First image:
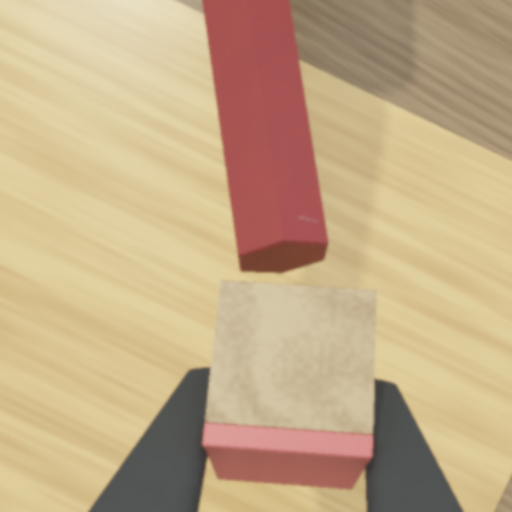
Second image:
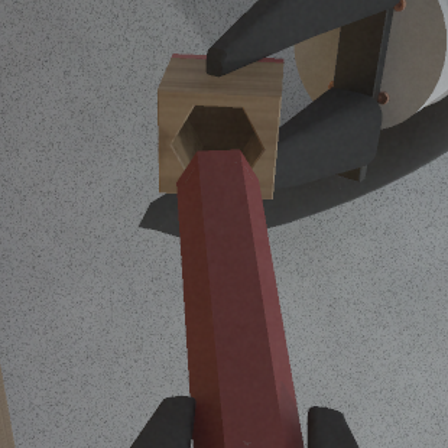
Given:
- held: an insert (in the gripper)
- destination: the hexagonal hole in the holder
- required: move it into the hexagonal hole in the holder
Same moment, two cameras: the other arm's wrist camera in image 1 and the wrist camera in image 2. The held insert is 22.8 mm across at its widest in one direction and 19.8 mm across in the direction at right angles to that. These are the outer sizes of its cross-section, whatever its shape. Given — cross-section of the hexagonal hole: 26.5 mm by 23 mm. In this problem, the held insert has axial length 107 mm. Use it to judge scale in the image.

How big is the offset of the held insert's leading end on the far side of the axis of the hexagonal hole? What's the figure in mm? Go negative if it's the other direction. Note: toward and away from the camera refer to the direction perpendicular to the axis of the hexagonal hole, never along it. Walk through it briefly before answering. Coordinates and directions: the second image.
The second image: tip at [217, 180], hexagonal hole at [217, 147]
The first image: tip at [283, 259], hexagonal hole at [296, 317]
Let g be the gap along the axis, d the offset away from the second image's camera, and s the offset to the right in the second image
s ≈ 2.0 mm
In the second image it looks 8.4 mm out along the axis: 0.39 g + 0.92 d - 0.01 s = 8.4
In the first image it looks 12.8 mm out along the axis: 0.92 g - 0.06 d + 0.38 s = 12.8
Solving: g = 13.3 mm, d = 3.5 mm
=> +3.5
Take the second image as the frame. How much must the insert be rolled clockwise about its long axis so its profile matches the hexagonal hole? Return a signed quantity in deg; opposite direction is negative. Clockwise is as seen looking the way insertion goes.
0
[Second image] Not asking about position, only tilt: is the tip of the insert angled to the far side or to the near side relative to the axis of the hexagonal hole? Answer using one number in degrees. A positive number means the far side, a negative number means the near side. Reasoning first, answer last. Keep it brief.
Tip at [217, 180]
50 mm back along its center line: [232, 312]
If it were straight, that would be at [198, 275]
The difference has a component of 33.4 px to the far side
At about 3.64 px/mm, that's 33.4 / 3.64 = 9.2 mm
Its back end leans asin(9.2 / 50) = 11° that way, so its tip points to the near side
=> -11
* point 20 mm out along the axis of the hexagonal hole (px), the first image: [301, 236]
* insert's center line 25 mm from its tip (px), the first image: [267, 154]
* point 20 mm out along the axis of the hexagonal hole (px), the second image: [210, 177]
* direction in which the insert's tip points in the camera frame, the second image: [-0.05, -0.79, 0.60]
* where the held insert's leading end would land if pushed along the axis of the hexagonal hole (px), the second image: [221, 160]
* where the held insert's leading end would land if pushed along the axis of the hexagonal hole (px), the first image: [278, 314]
